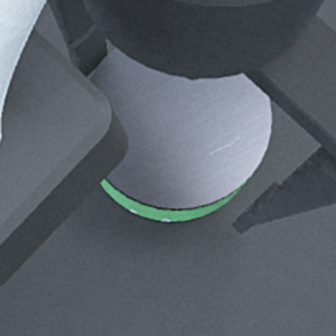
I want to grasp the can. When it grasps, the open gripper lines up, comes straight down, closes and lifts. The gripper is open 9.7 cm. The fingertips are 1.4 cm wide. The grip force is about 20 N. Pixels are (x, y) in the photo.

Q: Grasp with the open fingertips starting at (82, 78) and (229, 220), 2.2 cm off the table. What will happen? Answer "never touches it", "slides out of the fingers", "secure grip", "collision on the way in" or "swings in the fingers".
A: secure grip
